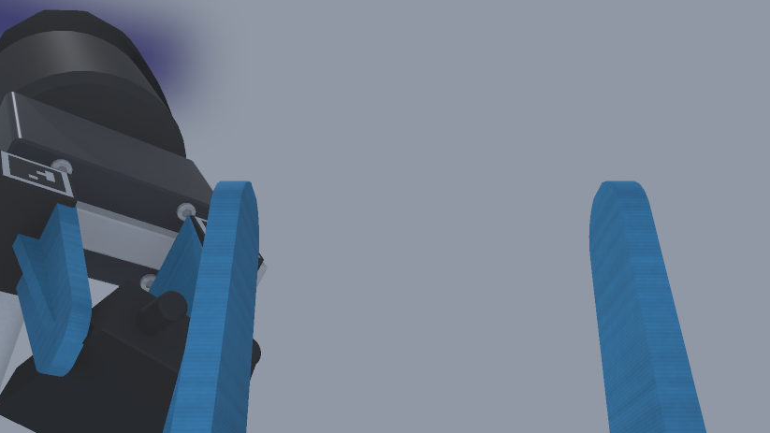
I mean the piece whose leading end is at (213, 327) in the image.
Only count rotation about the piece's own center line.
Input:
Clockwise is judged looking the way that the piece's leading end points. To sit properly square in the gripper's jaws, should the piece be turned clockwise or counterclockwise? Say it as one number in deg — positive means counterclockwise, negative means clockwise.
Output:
-18

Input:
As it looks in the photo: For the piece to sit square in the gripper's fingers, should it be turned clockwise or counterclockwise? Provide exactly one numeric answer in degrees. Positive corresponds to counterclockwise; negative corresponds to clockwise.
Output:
18

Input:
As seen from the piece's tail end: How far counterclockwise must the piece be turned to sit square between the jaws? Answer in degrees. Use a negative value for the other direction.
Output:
-18
